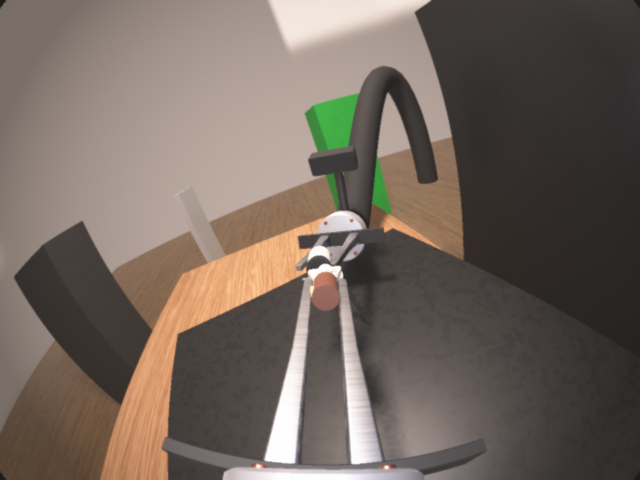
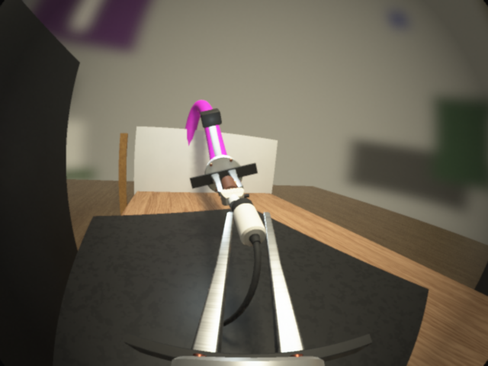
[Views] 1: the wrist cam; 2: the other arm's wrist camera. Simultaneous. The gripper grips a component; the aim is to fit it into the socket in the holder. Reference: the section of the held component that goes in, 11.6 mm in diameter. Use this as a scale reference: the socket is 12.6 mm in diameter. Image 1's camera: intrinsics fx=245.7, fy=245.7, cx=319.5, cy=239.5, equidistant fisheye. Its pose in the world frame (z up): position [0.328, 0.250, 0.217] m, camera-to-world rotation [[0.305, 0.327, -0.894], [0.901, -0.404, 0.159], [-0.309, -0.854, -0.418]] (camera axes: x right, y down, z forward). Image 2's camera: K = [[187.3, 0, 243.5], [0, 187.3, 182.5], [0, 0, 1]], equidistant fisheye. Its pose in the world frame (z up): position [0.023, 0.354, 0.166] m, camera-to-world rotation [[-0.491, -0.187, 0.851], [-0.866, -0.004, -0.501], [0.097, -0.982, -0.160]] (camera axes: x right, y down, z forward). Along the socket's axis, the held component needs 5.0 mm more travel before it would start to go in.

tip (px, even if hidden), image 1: [325, 271]
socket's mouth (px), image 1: [318, 269]
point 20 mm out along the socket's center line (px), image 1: [318, 278]
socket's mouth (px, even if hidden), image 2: [242, 206]
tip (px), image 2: [235, 205]
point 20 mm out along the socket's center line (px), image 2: [238, 196]
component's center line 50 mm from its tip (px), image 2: [227, 182]
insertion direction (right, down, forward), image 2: [0.22, 0.43, -0.88]
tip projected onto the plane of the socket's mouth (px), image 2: [236, 208]
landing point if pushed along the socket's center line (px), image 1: [325, 269]

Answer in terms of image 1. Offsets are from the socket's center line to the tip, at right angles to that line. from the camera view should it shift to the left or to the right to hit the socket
to the left

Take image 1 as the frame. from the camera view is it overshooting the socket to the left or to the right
to the right

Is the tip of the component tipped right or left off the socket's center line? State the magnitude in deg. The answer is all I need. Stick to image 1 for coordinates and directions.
0°

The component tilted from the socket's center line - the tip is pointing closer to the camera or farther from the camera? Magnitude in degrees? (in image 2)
0°
